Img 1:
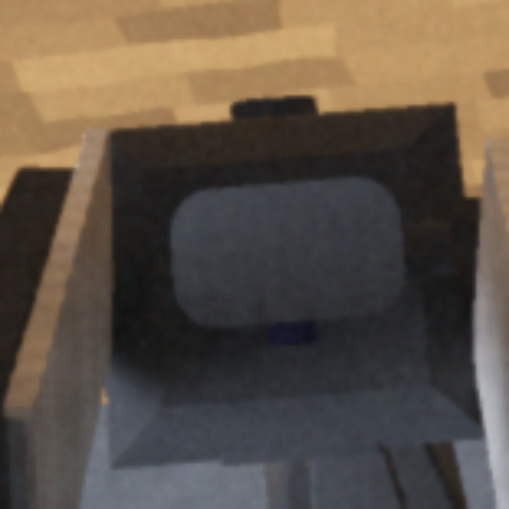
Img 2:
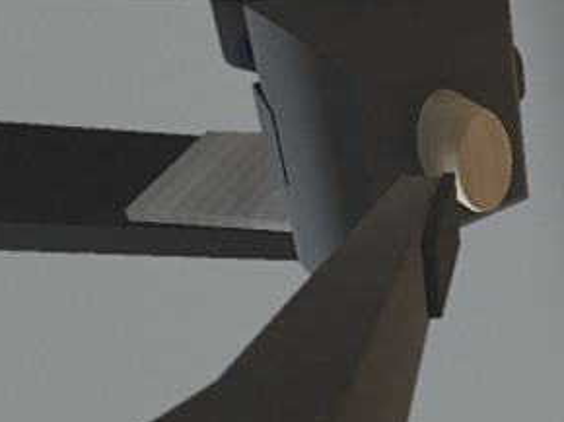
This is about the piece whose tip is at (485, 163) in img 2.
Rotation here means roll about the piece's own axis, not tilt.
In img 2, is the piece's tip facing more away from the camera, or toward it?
toward
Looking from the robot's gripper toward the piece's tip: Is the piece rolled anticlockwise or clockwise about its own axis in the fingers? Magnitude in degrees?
anticlockwise, 6°
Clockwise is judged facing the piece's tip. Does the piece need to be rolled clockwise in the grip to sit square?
no
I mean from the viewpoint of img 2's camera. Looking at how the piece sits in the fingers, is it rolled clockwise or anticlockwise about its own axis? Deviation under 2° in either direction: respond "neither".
clockwise
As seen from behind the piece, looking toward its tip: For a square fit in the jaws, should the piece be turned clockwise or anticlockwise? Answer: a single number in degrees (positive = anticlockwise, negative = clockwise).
-6
